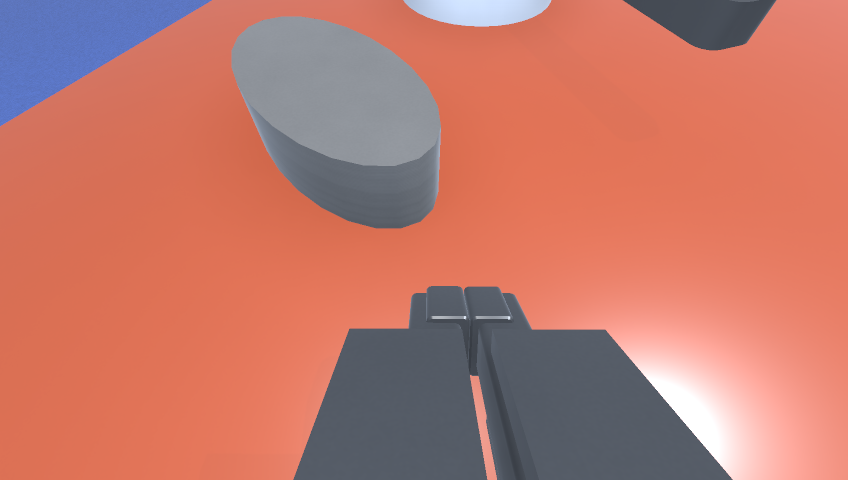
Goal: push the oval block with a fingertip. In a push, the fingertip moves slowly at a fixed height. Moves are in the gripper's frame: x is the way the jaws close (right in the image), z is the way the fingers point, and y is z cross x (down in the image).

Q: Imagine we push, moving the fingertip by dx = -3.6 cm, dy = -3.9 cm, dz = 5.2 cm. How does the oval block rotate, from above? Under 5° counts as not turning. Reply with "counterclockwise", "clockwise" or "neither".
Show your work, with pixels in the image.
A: The push goes from [462, 312] to [359, 152].
In the image, it goes mostly up.
The center of mass is at [334, 111].
The push's line passes through the center of mass.
Pushing up, through the center of mass, slides it with almost no turn.
Answer: neither

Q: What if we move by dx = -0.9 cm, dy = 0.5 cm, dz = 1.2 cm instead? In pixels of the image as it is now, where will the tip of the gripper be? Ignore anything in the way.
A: [428, 307]

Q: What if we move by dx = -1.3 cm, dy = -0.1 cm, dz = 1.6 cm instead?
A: [415, 285]
